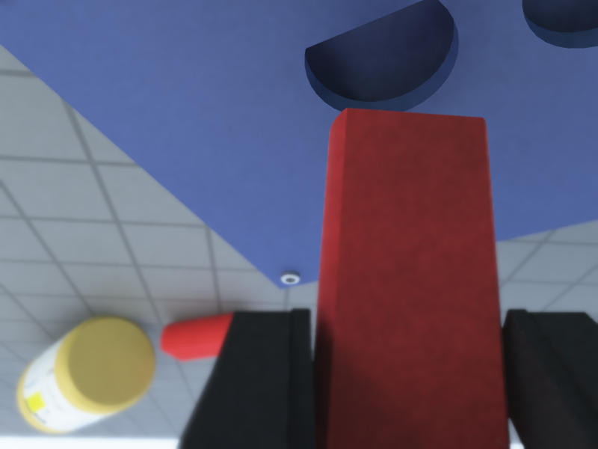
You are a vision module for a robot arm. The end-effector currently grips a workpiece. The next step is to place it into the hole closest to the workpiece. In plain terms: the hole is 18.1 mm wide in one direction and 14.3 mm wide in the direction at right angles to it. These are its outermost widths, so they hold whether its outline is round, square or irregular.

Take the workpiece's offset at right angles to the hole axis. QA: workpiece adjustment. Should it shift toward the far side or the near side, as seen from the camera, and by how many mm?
Near side, 5.1 mm
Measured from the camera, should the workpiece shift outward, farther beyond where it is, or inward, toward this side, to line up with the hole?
Inward
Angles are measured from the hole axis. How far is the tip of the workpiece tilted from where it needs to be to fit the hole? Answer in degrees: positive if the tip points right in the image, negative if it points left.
+8°
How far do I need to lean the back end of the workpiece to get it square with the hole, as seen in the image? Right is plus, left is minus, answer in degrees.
8°
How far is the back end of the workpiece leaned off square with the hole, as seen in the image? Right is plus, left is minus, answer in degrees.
-8°
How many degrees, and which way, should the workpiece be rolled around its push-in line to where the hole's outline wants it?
26° counterclockwise.
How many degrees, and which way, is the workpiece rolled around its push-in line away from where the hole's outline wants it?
26° clockwise.
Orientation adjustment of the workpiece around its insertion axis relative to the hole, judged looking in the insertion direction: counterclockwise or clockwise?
counterclockwise
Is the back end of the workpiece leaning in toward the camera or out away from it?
away
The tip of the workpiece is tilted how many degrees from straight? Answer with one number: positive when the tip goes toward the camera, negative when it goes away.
+10°
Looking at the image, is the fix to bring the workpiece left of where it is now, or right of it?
The fix is to bring it left.
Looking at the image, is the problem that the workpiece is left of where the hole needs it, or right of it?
It's right of it.
